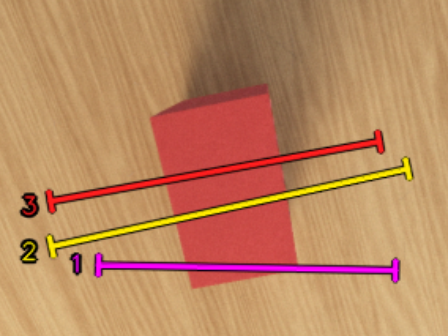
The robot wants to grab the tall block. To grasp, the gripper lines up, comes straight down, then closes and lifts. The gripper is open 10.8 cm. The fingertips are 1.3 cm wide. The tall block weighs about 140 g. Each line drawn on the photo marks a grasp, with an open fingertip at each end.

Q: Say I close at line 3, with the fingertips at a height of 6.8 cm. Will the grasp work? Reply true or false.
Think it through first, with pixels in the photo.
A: Open fingertips: [50, 201] and [379, 141]
Way in: clear.
The fingers overlap it by 1.5 cm from their tips.
Width at the pads: 3.5 cm
Once gripped, the pads press on it head-on.
Weight: about 140 g
Center of mass: [234, 174], 0.6 cm horizontally from the middle of where it's gripped
The pads can hold that.
Answer: true
